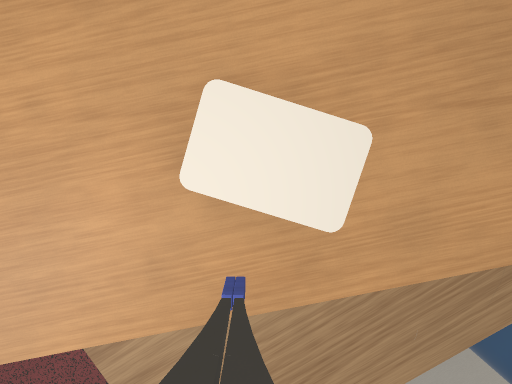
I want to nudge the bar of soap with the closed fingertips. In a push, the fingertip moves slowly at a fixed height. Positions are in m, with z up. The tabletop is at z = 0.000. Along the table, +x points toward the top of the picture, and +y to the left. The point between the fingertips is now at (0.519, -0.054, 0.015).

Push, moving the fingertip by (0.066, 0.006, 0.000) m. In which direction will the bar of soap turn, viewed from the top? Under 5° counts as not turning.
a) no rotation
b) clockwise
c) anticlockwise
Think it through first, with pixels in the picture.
The push goes from (235, 283) to (223, 162).
In the picture, it goes mostly up.
The center of mass is at (273, 158).
The push's line passes left of the center of mass.
Pushing up, left of the center of mass, turns it clockwise.
Answer: b
